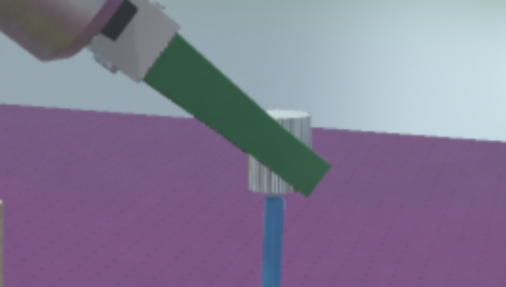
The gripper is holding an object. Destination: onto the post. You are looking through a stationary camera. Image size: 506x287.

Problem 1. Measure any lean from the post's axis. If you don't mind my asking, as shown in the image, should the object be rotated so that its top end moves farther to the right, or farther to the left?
Its top end should move 3° farther to the right.
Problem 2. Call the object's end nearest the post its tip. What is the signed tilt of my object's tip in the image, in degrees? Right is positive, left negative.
3°
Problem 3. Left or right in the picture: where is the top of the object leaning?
Left
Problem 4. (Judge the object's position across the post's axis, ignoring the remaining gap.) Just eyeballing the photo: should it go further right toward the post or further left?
It should go further left.
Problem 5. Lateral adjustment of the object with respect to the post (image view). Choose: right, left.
Left
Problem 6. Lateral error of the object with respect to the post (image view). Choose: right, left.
Right
